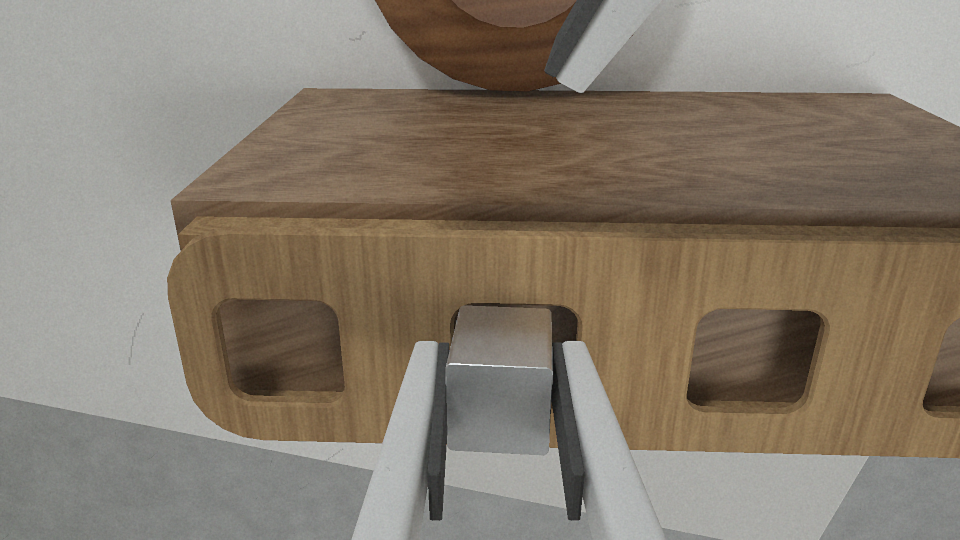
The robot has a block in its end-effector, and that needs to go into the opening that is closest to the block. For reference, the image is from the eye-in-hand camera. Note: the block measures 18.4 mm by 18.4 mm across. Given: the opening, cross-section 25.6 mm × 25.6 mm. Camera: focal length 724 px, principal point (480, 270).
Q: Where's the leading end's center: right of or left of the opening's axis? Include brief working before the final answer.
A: Leading end at (504, 347), opening at (515, 360)
Gap along the axis ≈ 2.4 mm
Pushed straight in, it lands at (504, 340)
Its miss has a component of 10.6 px left
Scale that way ≈ 4.81 px/mm
Offset = 10.6 / 4.81 = 2.2 mm
Final answer: Left
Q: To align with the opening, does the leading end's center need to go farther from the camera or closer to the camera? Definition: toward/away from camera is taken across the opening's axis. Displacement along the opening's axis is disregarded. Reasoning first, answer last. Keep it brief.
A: Leading end at (504, 347), opening at (515, 360)
Gap along the axis ≈ 2.4 mm
Pushed straight in, it lands at (504, 340)
Its miss has a component of 19.3 px closer to the camera
Scale that way ≈ 4.08 px/mm
Offset = 19.3 / 4.08 = 4.7 mm
Final answer: Farther
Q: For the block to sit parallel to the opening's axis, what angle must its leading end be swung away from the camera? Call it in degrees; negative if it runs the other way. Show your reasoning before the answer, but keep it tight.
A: If it were straight, the block would be seen about 32° from end-on
It's seen about 30° from end-on
Its tail end leans 32 - 30 = 2° closer to the camera, so its leading end points farther from the camera
Final answer: -2
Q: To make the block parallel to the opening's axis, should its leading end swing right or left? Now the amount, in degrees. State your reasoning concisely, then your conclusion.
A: Leading end at (504, 347)
20 mm back along its center line: (498, 403)
If it were straight, that would be at (503, 407)
The difference has a component of 4.7 px left
At about 5.6 px/mm, that's 4.7 / 5.6 = 0.8 mm
Its tail end leans asin(0.8 / 20) = 2° that way, so its leading end points right
Final answer: 2° left
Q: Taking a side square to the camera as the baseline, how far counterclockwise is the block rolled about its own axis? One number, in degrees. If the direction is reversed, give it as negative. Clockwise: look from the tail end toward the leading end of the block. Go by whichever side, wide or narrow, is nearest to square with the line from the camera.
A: 4
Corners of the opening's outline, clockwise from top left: (453, 305), (580, 307), (572, 411), (455, 408)
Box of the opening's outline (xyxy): [453, 305, 580, 411]
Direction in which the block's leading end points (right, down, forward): [0.08, -0.40, 0.91]
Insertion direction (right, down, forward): [0.04, -0.44, 0.90]
